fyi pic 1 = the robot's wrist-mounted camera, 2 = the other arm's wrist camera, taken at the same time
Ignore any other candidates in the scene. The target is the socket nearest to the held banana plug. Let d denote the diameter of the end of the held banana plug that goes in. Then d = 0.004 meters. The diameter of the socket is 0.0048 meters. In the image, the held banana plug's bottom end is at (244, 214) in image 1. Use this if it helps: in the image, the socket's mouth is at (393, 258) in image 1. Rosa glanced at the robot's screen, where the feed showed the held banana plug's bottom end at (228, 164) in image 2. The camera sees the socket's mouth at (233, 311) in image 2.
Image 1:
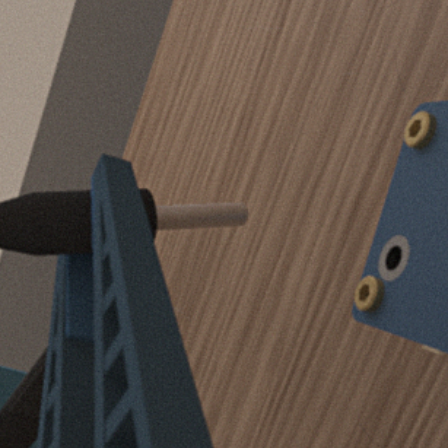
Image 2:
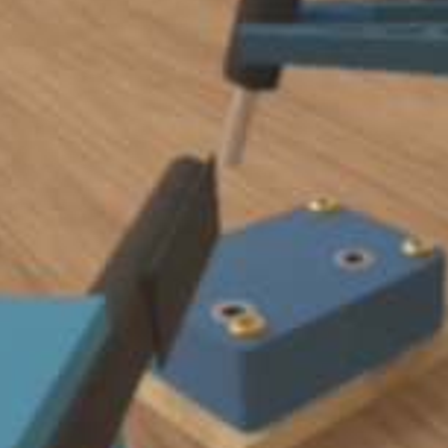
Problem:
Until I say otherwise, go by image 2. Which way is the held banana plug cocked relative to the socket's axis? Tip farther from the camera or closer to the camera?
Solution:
farther

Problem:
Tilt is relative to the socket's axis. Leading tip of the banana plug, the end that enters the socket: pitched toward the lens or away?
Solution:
Away

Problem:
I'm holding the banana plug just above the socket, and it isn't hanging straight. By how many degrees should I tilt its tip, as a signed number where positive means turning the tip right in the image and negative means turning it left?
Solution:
14°

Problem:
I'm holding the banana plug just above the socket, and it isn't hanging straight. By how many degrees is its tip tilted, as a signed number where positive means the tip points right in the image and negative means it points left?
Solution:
-14°

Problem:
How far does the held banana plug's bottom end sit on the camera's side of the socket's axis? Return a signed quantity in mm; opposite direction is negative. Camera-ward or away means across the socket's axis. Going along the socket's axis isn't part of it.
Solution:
-0.5
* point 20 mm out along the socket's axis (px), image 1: (296, 230)
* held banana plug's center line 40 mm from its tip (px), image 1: (13, 225)
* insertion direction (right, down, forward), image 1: [0.93, 0.23, 0.27]
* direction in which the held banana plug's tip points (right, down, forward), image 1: [0.95, -0.08, 0.31]
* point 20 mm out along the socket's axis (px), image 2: (228, 218)
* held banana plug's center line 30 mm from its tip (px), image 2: (266, 14)
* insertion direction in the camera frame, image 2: [-0.05, 0.89, 0.45]
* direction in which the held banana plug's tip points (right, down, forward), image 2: [-0.32, 0.78, 0.54]
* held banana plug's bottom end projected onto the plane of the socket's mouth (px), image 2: (235, 310)
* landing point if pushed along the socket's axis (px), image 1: (396, 258)
